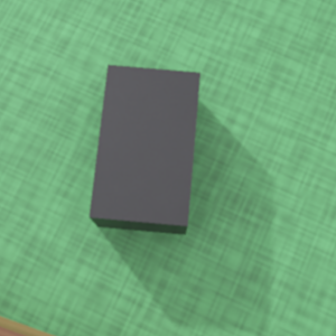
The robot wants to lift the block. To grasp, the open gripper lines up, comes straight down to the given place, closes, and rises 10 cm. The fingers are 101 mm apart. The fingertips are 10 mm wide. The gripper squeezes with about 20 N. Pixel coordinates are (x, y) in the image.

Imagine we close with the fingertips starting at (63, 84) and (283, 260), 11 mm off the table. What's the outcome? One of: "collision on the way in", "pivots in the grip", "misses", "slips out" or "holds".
holds
